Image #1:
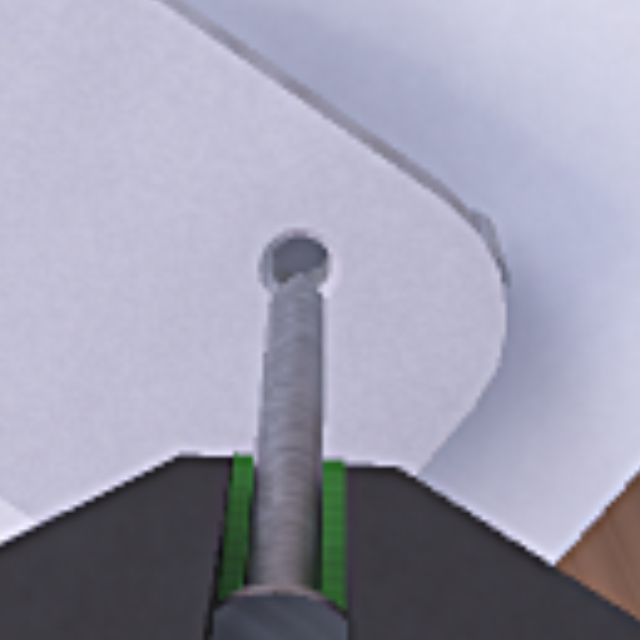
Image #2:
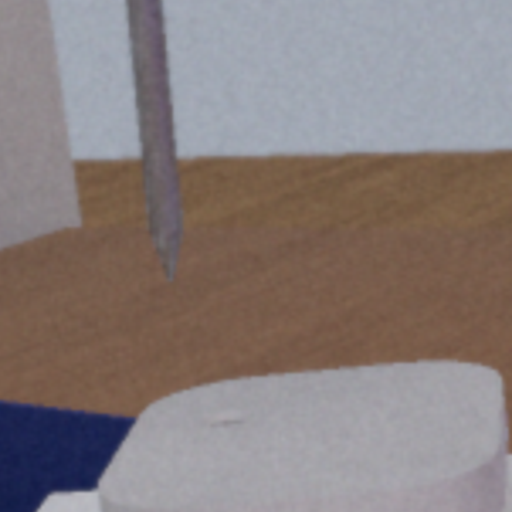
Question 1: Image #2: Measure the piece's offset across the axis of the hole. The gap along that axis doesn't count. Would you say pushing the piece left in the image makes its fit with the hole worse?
Yes

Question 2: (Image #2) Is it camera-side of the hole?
Yes.

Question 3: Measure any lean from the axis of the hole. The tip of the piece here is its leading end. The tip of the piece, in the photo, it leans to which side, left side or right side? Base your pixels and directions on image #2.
left
